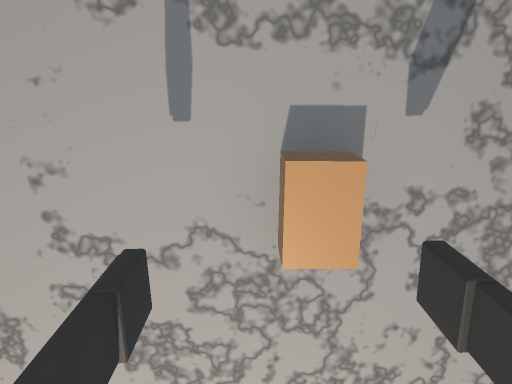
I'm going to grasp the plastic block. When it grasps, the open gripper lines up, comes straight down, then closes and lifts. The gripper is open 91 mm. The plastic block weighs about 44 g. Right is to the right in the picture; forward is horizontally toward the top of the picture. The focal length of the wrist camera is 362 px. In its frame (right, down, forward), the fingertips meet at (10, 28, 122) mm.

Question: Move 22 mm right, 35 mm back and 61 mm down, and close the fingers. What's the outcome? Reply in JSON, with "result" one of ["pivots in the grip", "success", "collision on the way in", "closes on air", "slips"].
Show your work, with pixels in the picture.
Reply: Open fingertips: (227, 282) and (400, 277)
Their height above the table: 10 mm
Way in: clear.
Between the pads: nothing. They close 5 mm to the side of it.
Answer: {"result": "closes on air"}

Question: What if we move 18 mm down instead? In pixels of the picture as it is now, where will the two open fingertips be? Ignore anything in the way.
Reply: (162, 255) and (397, 249)

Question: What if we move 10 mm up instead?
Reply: (141, 295) and (432, 286)

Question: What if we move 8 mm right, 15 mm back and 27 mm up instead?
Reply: (155, 375) and (483, 365)

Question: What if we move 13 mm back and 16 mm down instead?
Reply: (163, 289) and (396, 282)

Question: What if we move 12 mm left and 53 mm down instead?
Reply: (153, 224) and (343, 219)

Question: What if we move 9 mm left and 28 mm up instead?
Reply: (84, 333) and (432, 323)
